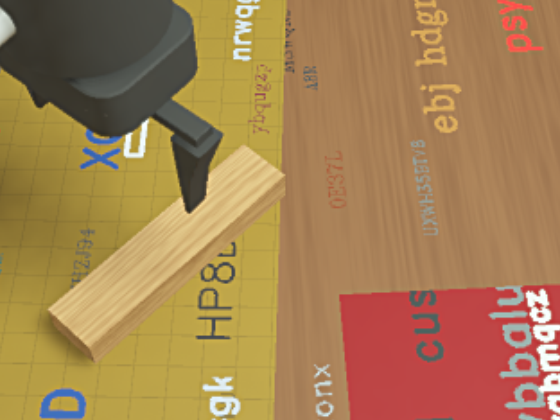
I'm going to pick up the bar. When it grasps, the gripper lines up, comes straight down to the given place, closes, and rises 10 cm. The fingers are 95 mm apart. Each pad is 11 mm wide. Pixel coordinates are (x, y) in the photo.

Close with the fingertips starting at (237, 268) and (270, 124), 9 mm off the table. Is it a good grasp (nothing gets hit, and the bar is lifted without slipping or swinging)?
No
